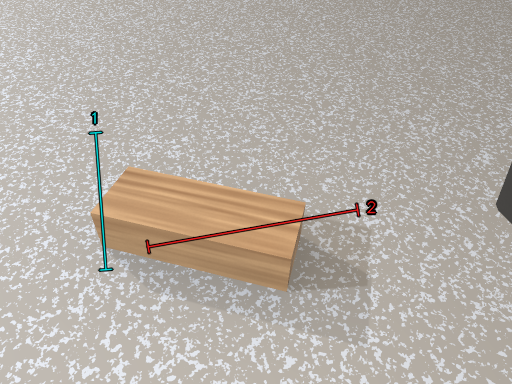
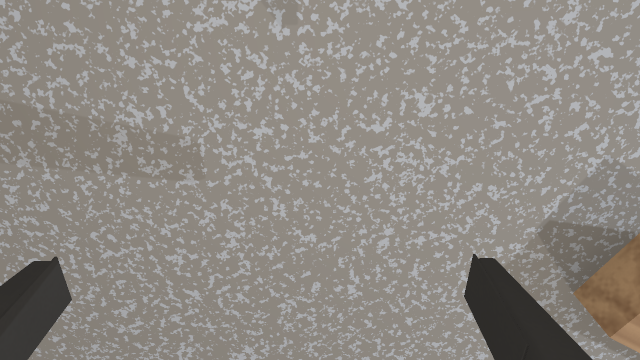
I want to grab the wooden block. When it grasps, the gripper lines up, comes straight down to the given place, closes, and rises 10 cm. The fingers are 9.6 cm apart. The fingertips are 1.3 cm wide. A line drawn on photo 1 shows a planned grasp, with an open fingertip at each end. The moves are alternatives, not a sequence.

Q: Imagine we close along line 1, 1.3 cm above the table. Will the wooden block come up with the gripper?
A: No

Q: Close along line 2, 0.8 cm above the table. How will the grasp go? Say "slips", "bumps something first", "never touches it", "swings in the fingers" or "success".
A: bumps something first
